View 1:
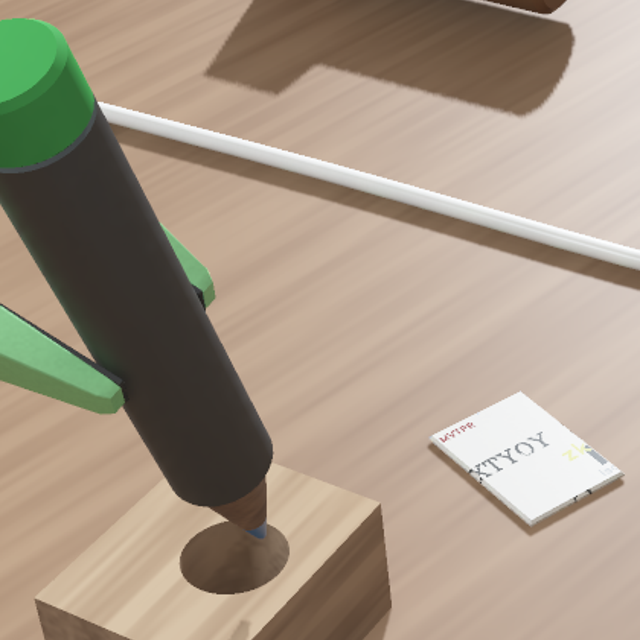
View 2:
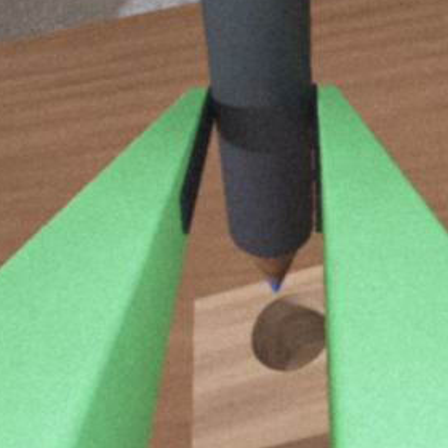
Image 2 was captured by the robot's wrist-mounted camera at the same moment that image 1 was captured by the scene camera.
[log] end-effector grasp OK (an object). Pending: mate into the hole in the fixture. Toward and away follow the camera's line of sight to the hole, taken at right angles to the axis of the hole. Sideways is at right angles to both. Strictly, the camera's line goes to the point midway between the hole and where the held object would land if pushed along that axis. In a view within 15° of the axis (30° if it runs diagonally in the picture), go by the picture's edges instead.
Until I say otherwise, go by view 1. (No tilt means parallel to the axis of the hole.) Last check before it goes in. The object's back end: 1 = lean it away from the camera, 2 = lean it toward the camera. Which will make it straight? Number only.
1
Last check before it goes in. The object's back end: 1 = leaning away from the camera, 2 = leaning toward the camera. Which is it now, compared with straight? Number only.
2
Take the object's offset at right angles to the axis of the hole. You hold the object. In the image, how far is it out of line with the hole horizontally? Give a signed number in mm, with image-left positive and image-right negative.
-4.9 mm
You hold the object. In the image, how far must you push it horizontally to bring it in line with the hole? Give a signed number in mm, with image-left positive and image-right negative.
+4.9 mm
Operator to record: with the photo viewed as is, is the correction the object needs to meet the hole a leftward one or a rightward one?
Leftward
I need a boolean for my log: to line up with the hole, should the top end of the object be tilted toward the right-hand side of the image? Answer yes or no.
yes
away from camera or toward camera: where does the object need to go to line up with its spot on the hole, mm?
away from camera, 3.8 mm
